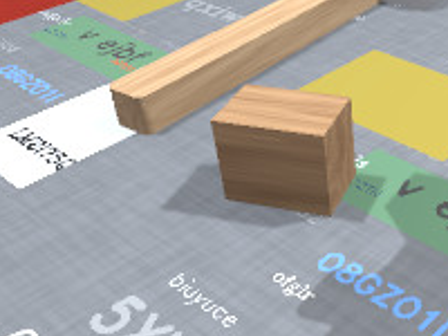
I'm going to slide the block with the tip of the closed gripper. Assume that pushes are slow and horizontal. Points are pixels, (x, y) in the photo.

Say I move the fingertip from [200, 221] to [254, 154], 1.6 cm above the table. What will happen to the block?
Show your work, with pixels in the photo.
In the photo, it goes mostly up.
The center of mass is at [287, 148]. Projected to the push's height, it's at [288, 154].
The push's line passes left of the center of mass.
Pushing up, left of the center of mass, turns it clockwise.
Answer: It slides, and turns clockwise by about 35° (seen from above).
